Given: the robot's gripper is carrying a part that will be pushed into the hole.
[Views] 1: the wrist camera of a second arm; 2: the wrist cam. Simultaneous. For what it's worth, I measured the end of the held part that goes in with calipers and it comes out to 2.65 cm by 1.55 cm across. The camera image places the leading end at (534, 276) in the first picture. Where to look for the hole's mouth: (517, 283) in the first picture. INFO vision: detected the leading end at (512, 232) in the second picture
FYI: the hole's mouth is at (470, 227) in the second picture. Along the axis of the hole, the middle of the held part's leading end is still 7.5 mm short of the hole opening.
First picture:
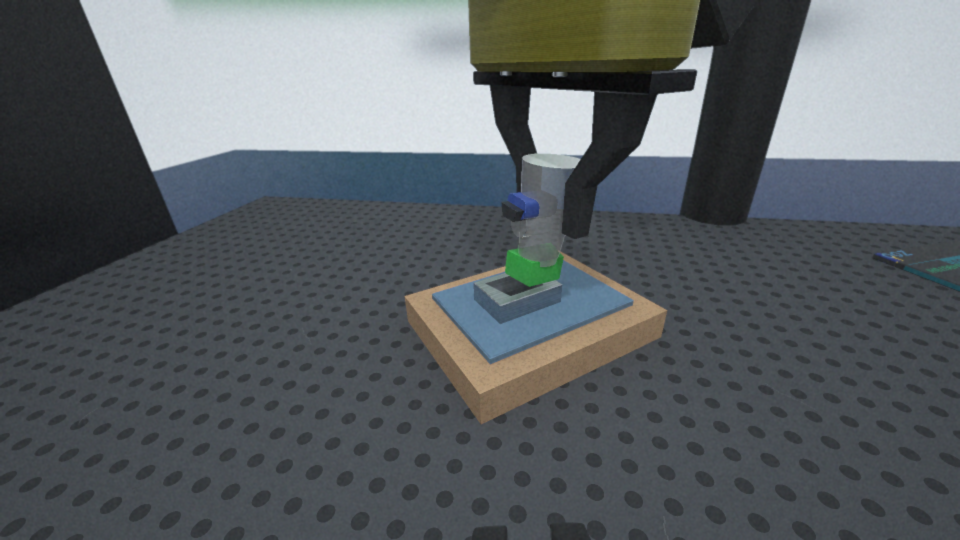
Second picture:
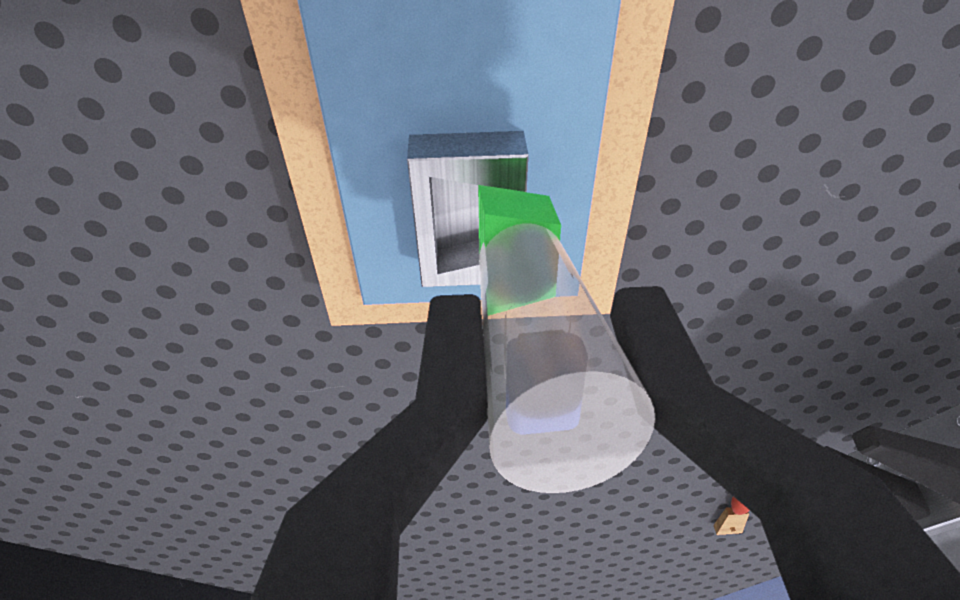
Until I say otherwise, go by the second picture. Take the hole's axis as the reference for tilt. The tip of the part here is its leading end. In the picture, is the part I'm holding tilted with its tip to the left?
Yes
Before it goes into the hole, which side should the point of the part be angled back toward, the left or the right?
It should be angled back toward the right.
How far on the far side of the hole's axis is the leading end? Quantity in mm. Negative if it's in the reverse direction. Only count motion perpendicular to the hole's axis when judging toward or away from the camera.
-3.2
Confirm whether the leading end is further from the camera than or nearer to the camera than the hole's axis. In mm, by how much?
Nearer, 3.2 mm
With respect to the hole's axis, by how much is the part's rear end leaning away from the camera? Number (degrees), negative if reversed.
-5
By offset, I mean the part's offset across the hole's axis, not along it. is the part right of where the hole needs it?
yes
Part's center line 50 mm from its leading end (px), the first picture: (551, 178)
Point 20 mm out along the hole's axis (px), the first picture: (518, 248)
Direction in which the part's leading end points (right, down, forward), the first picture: [-0.08, 0.87, 0.48]
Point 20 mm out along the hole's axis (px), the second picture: (473, 284)
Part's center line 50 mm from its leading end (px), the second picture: (560, 399)
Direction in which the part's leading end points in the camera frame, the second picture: [-0.11, -0.63, 0.77]
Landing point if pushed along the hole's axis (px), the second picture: (509, 212)
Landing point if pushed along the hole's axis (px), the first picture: (534, 288)
